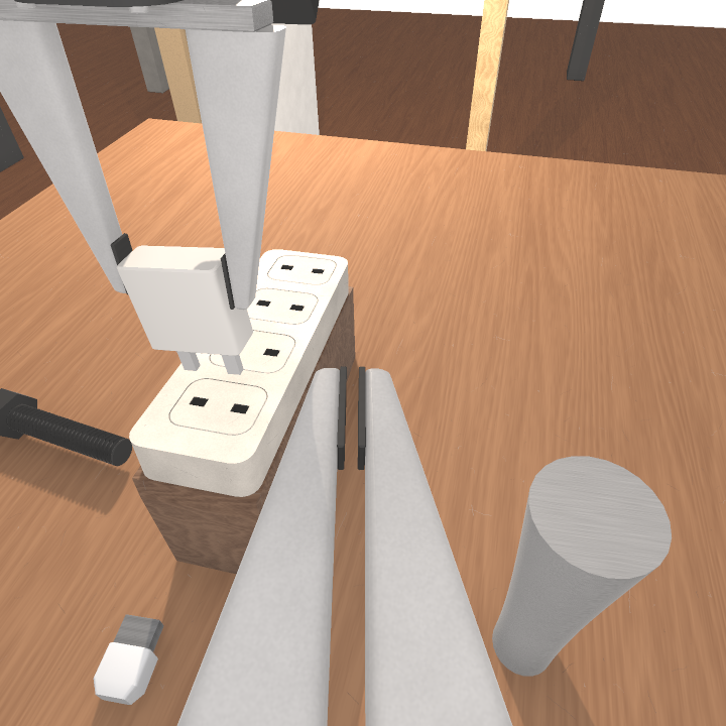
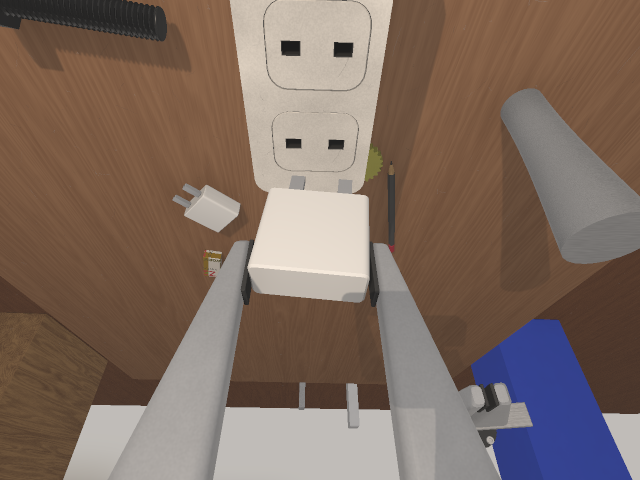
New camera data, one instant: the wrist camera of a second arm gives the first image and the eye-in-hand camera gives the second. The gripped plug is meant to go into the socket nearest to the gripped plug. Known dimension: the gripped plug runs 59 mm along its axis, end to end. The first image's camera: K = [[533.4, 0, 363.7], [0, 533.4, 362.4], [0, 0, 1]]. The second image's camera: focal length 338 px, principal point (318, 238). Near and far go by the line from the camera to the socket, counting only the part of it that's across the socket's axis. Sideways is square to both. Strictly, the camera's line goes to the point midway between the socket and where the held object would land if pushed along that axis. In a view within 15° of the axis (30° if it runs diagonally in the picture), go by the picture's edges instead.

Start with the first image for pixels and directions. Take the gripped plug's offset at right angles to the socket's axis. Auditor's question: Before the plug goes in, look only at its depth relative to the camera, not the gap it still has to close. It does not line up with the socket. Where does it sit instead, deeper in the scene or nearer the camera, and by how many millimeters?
Nearer the camera, 4 mm

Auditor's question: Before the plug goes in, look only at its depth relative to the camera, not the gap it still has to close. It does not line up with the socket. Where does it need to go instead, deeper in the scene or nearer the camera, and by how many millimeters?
Deeper in the scene, 4 mm

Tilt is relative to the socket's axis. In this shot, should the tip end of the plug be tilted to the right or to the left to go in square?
It should be tilted to the left.

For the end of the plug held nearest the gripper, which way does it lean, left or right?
left

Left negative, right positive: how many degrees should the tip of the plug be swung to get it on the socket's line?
-5°

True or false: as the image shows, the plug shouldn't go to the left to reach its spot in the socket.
False

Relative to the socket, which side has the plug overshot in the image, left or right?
Right

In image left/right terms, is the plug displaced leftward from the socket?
No
